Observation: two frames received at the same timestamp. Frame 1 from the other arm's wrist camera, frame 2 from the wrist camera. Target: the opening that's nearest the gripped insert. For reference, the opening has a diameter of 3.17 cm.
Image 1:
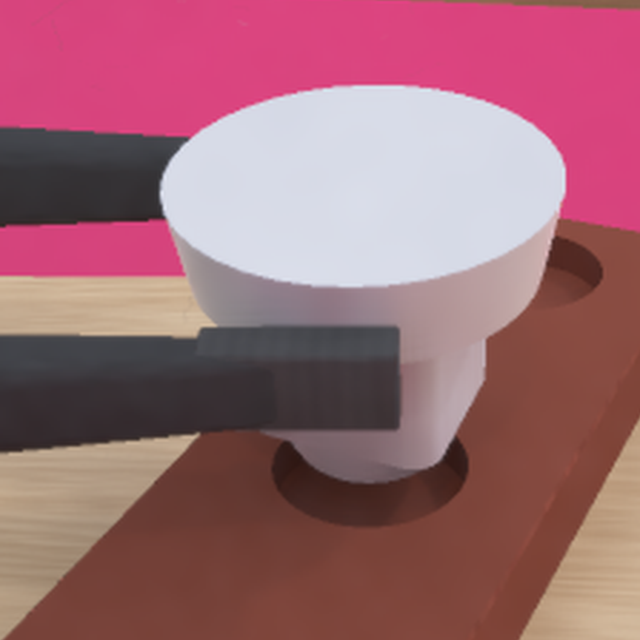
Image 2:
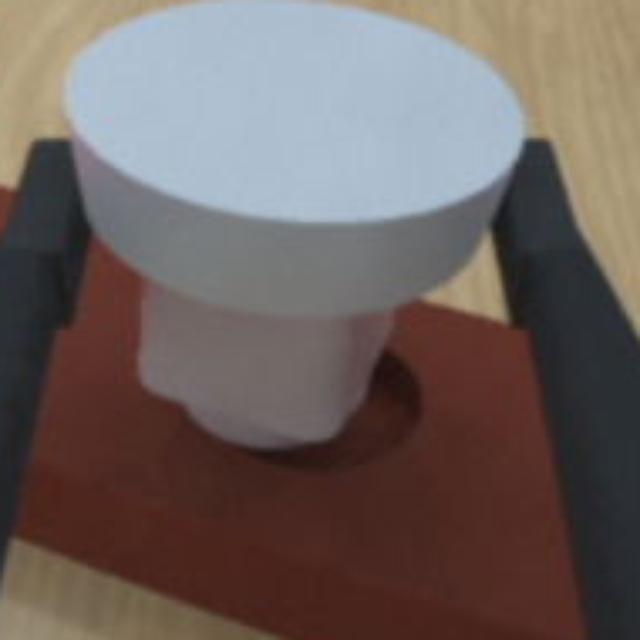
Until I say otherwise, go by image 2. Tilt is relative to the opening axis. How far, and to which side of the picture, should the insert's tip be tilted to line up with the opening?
4° to the right

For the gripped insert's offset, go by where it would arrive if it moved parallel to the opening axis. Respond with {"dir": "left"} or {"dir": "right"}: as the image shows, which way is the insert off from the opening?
{"dir": "left"}

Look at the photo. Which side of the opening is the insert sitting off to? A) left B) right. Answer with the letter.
A
